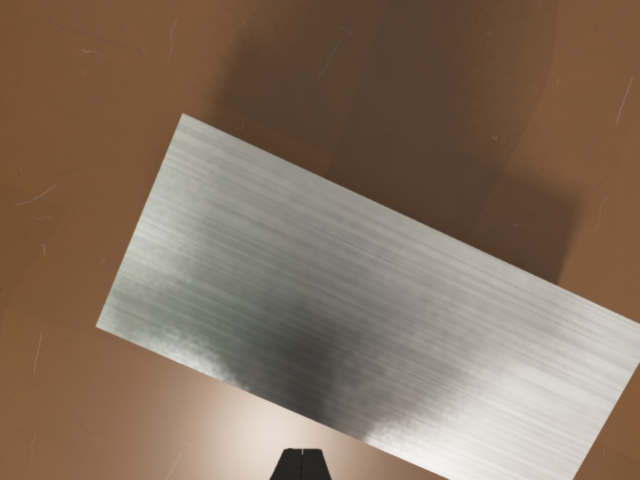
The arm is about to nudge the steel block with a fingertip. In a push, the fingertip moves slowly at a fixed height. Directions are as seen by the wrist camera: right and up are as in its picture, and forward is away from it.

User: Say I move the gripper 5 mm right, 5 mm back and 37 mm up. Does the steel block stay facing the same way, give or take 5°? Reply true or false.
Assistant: false

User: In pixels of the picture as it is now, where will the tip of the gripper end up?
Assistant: (318, 332)

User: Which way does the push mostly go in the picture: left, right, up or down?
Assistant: up

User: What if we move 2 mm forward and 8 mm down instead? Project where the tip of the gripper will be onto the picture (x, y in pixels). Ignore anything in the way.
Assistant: (304, 478)

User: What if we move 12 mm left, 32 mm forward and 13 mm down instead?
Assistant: (273, 450)
